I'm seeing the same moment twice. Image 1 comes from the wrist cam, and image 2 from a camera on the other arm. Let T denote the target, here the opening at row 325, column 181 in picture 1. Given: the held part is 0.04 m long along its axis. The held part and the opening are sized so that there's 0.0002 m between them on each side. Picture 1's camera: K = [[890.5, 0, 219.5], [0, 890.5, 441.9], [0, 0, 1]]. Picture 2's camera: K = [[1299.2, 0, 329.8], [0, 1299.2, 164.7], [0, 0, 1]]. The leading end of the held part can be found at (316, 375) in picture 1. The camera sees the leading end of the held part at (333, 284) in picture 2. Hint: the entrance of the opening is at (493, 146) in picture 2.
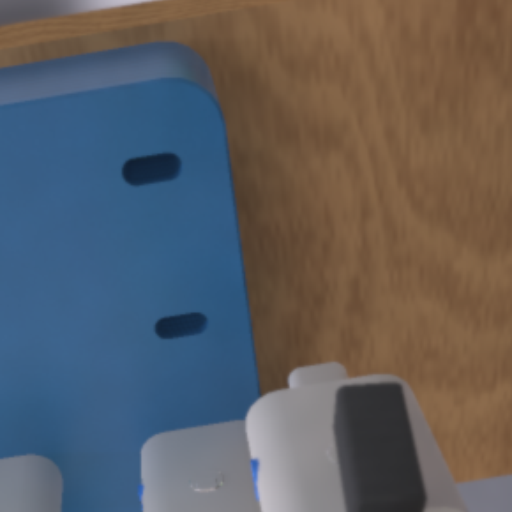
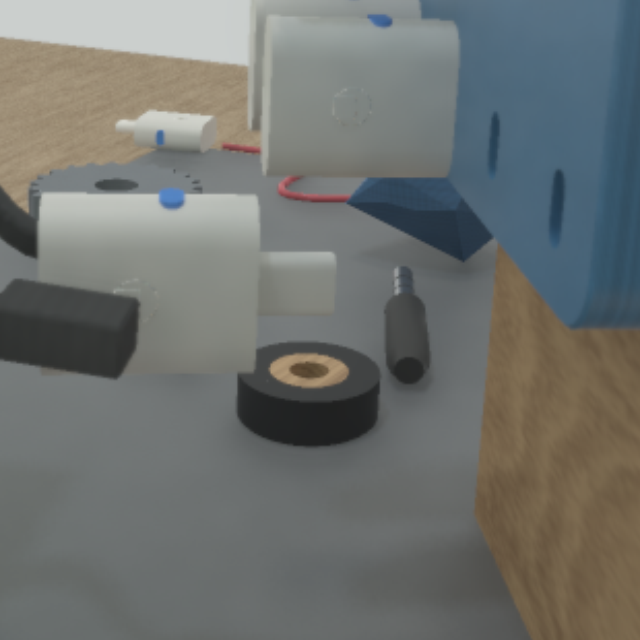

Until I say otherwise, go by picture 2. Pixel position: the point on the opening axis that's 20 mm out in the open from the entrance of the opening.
(349, 144)

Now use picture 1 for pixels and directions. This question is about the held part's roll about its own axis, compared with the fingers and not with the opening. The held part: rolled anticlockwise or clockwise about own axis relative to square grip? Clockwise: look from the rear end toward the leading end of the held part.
anticlockwise

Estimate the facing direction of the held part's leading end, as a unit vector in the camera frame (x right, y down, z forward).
[-0.09, -0.61, 0.79]

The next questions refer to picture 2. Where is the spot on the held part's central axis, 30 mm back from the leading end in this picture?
(115, 284)

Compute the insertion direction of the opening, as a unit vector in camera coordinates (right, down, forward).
[0.99, 0.01, 0.15]

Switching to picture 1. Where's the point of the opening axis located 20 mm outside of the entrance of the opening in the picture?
(188, 389)

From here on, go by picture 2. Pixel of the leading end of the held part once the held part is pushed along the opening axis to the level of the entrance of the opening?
(480, 283)

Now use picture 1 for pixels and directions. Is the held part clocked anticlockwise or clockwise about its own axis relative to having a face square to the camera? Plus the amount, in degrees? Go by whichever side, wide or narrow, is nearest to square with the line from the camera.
clockwise, 10.9 degrees

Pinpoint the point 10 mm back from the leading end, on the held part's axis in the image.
(328, 412)

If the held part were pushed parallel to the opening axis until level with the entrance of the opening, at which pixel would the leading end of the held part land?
(295, 309)

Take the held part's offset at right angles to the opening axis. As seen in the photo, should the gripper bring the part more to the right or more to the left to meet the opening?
It should bring it more to the left.

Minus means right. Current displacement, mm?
-20 mm

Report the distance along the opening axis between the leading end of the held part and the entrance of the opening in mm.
21 mm
